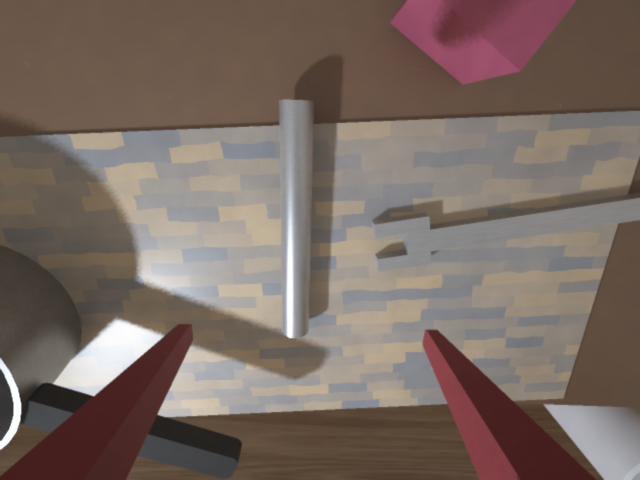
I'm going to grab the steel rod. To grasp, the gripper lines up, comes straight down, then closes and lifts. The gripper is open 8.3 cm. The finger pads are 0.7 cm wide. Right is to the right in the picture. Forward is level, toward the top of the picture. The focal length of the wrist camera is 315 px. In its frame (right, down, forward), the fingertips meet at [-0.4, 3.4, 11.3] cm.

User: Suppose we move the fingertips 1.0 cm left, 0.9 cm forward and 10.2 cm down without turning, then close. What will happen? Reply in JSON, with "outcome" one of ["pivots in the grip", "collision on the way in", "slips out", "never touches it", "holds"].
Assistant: {"outcome": "holds"}
